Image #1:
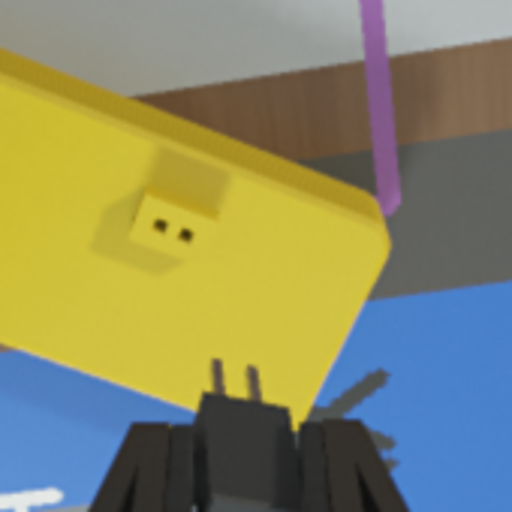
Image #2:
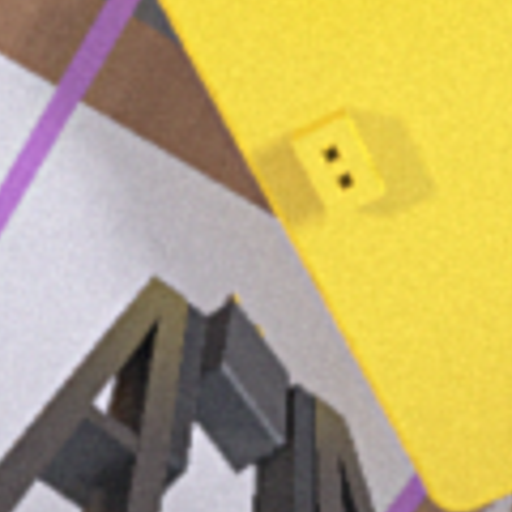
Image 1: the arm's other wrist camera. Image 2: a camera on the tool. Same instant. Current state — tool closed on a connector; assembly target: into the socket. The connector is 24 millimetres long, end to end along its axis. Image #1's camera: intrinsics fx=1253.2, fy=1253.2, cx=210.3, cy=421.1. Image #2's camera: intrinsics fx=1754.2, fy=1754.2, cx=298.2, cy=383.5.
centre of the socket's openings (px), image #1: [173, 230]
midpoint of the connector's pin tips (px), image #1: [233, 366]
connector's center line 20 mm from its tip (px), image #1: [248, 493]
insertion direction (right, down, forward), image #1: [0.01, -0.51, 0.86]
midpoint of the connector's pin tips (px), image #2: [245, 315]
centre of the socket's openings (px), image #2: [337, 169]
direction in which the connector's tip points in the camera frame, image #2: [0.02, -0.36, 0.93]
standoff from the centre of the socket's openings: 44.3 mm
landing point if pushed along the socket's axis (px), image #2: [263, 152]
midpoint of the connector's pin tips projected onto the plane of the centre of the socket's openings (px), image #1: [231, 201]

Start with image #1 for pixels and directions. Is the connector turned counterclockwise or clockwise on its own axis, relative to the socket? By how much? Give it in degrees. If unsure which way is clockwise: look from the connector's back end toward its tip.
counterclockwise, 8°

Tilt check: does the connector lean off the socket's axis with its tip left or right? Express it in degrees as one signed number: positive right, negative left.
-4

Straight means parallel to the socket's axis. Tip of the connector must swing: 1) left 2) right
2

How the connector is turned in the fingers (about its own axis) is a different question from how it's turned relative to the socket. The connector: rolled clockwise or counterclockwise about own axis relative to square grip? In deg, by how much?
clockwise, 16°

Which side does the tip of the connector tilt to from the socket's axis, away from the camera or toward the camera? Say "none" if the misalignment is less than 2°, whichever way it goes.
toward

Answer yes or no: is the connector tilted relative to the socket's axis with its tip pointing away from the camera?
no

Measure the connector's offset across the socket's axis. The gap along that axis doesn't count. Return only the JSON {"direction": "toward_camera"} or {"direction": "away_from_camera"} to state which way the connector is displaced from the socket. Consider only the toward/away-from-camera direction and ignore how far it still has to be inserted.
{"direction": "toward_camera"}

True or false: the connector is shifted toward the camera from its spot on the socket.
True
